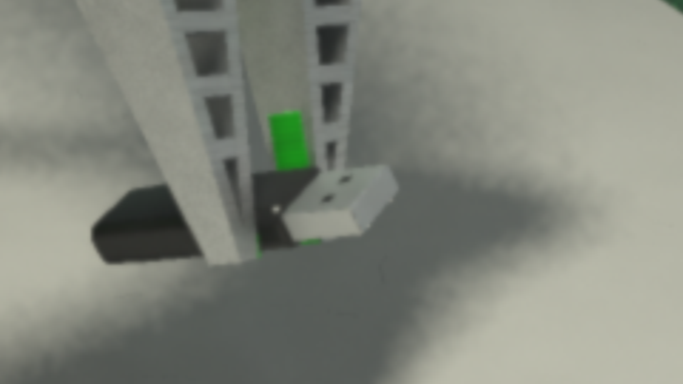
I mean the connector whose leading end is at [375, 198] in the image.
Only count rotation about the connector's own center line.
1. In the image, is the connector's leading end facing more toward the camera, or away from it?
Toward
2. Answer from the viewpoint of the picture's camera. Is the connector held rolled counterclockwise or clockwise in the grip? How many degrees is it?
Counterclockwise, 25°
